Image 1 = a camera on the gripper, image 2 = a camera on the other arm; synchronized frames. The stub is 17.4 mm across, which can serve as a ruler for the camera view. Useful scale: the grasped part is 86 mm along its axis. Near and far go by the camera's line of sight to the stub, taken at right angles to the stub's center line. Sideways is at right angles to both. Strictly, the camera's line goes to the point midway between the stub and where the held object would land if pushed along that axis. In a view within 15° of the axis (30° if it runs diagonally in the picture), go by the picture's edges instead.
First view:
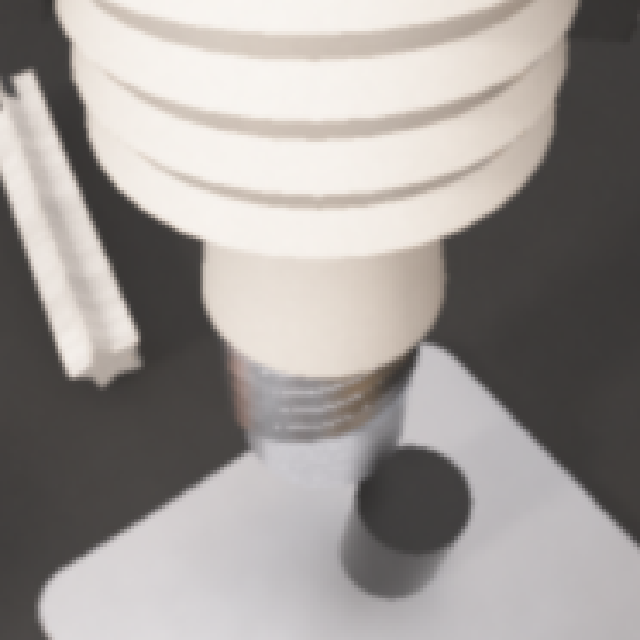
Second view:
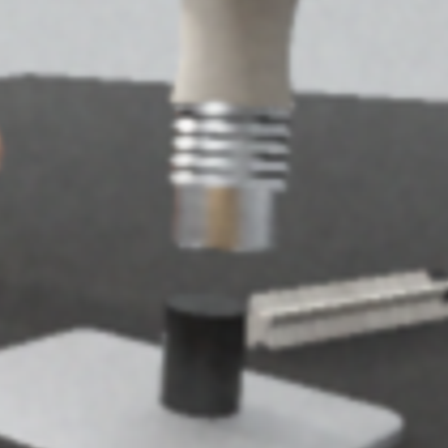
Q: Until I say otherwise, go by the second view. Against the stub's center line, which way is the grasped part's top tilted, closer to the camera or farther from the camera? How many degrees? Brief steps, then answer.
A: If it were straight, the grasped part would be seen about 79° from end-on
It's seen about 85° from end-on
Its top leans 85 - 79 = 6° farther from the camera, so its bottom points closer to the camera
Answer: 6° farther

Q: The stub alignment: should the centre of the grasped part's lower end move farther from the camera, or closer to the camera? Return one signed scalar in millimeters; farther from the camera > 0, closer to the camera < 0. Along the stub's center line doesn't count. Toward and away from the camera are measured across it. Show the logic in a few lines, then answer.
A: The second view: bottom at [222, 245], stub at [206, 304]
The first view: bottom at [324, 416], stub at [414, 498]
Let g be the gap along the axis, d the offset away from the second view's camera, and s the offset to the right in the second view
s ≈ 2.4 mm
In the second view it looks 13.3 mm out along the axis: 0.97 g + 0.24 d = 13.3
In the first view it looks -16.0 mm across the axis (right is positive): -1.0 d - 0.08 s = -16.0
Solving: g = 9.8 mm, d = 15.8 mm
Answer: -15.8
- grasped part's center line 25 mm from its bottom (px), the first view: [323, 305]
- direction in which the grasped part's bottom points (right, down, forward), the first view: [0.09, 0.64, 0.77]
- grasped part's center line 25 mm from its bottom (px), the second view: [230, 132]
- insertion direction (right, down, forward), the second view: [-0.05, 0.99, 0.12]
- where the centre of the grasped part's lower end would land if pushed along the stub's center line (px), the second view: [219, 288]
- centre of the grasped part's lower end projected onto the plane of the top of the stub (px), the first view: [318, 448]

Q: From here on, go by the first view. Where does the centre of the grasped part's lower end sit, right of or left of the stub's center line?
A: left

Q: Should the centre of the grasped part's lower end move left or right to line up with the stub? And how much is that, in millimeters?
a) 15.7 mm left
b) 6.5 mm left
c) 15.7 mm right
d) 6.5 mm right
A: c
